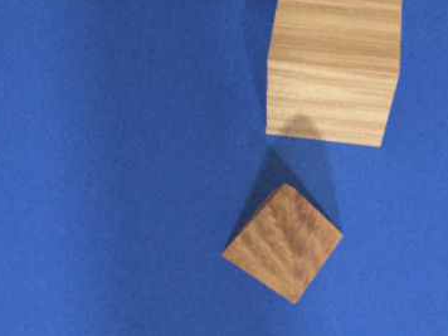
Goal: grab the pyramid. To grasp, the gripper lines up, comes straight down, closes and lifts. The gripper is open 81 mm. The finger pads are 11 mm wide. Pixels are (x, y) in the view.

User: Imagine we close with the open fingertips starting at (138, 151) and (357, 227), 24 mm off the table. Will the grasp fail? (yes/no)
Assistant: no
